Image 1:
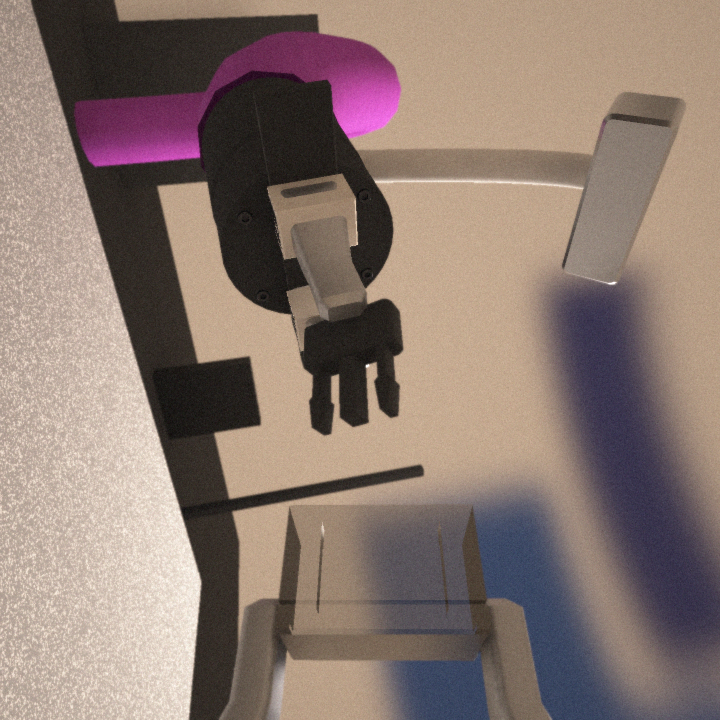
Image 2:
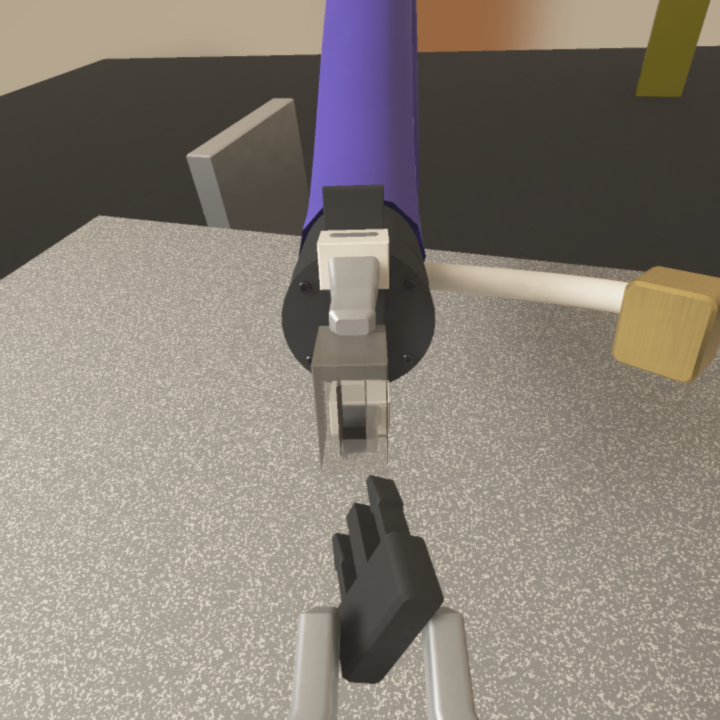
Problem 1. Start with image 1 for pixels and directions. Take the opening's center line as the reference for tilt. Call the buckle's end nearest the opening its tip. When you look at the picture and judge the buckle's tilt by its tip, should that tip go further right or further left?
The tip should go further left.

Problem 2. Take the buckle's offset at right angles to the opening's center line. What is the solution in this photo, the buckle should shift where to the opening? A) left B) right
B

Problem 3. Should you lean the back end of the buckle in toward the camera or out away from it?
away

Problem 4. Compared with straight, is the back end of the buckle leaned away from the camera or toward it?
Toward the camera

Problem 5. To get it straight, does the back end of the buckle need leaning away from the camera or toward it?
Away from the camera

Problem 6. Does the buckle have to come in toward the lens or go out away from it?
out

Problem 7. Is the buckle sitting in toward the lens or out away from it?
in
